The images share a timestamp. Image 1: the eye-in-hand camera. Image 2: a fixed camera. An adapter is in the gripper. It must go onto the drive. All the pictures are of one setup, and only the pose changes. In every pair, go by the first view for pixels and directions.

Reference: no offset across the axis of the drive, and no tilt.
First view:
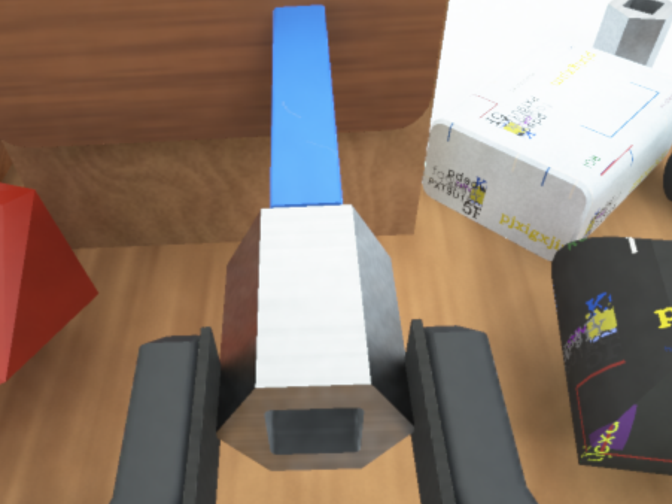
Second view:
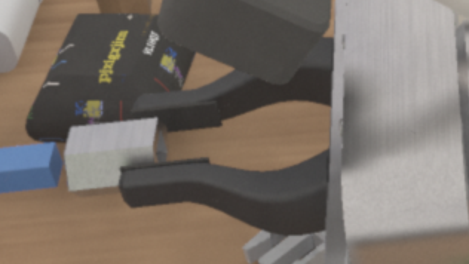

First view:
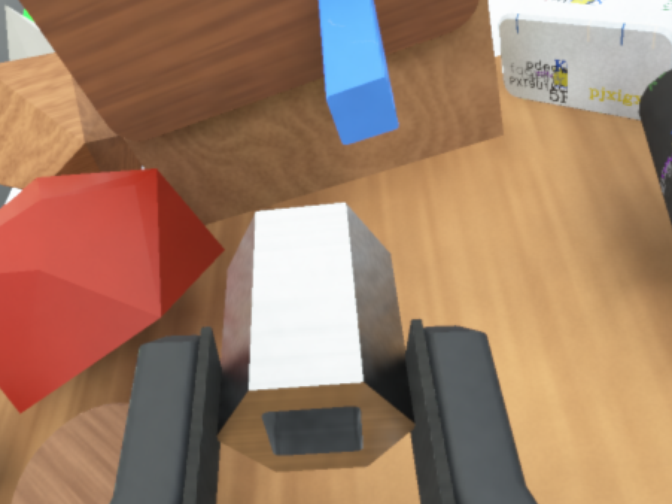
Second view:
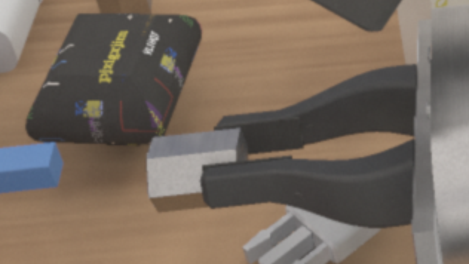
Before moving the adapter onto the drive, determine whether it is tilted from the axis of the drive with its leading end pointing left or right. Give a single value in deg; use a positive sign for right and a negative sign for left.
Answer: 0
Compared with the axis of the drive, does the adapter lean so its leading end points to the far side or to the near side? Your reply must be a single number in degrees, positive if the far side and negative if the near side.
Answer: 0
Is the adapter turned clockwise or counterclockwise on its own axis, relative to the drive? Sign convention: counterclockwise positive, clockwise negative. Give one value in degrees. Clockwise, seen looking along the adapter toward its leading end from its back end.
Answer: -14
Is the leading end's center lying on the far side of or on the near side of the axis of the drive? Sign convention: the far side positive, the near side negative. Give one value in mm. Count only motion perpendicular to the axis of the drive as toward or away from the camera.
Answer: 1
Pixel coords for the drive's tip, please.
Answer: (363, 112)
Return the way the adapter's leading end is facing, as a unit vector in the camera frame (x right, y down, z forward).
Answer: [-0.01, -0.79, 0.61]

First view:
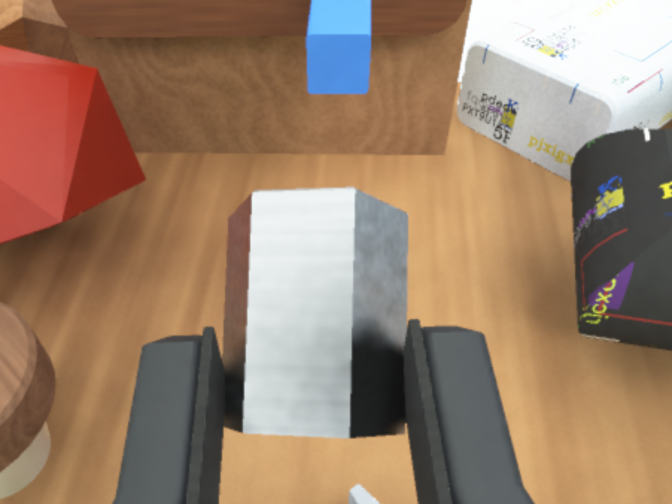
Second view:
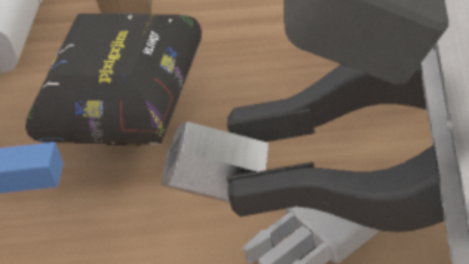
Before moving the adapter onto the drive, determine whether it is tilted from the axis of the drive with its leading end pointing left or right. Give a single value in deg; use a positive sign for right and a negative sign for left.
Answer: -3
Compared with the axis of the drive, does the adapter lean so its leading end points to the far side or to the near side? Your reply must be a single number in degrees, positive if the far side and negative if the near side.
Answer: -32
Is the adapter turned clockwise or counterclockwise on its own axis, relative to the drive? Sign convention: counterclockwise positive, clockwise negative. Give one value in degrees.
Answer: 6
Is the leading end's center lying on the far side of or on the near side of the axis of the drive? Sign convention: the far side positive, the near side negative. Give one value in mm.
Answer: -1
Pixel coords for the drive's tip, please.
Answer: (338, 65)
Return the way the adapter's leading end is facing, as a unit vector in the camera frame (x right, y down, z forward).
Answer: [0.03, -0.99, 0.10]

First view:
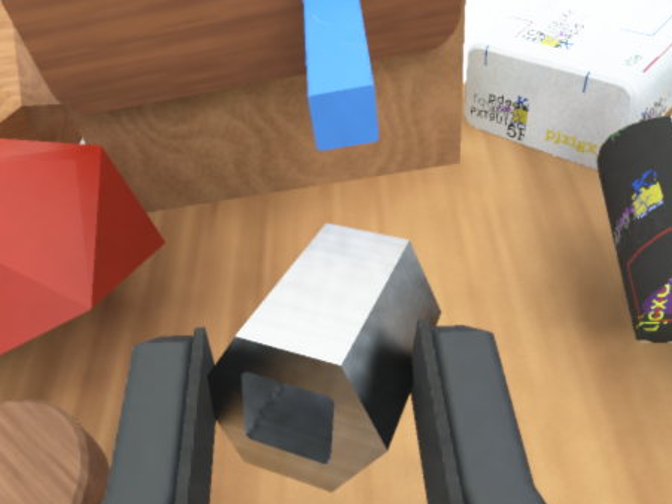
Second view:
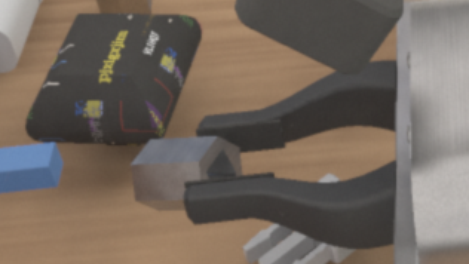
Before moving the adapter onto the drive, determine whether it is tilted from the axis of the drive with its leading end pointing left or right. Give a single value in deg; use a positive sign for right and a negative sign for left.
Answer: 21
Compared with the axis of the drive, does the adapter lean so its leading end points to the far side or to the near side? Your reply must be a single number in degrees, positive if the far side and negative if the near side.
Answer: 18
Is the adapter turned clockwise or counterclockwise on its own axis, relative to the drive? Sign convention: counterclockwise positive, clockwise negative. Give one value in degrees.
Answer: -8
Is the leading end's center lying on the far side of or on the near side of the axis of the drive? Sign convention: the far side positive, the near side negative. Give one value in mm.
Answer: 9
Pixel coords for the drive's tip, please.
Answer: (344, 119)
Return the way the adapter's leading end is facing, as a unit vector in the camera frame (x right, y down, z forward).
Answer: [0.40, -0.56, 0.73]
